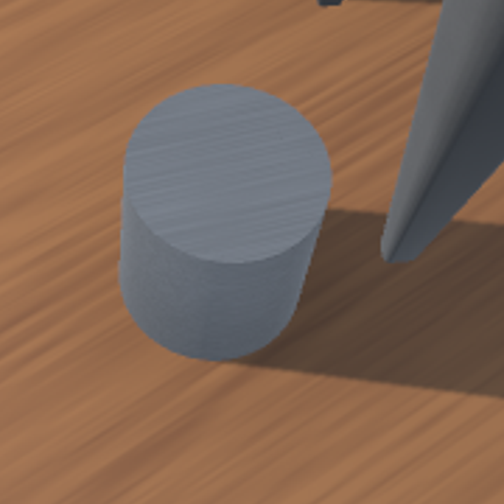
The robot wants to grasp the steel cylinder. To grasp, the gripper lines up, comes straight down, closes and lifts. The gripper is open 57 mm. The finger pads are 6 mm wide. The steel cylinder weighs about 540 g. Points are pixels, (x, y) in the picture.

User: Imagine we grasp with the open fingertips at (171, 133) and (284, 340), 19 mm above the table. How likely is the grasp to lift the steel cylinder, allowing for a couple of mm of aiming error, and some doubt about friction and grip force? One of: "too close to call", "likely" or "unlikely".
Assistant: likely
